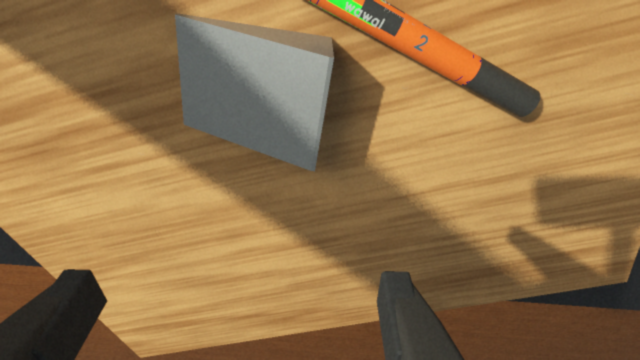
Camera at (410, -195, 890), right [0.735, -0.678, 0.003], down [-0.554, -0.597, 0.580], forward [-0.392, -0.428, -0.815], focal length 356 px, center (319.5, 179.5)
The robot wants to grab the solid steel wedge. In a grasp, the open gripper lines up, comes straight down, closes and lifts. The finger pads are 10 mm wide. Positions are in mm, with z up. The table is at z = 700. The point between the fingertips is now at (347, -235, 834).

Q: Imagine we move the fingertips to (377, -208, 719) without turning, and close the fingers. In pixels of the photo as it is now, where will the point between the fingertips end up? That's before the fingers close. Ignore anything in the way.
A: (283, 14)

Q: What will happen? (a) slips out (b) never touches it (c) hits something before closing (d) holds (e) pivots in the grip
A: b
